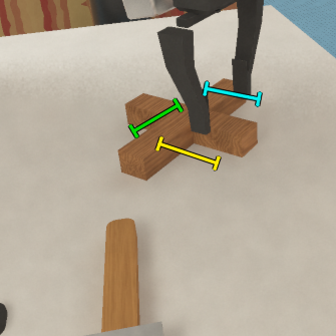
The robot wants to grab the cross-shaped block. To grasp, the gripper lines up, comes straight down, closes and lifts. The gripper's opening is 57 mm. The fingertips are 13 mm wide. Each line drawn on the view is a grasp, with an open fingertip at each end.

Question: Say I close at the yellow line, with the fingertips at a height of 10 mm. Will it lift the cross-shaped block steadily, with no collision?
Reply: No.
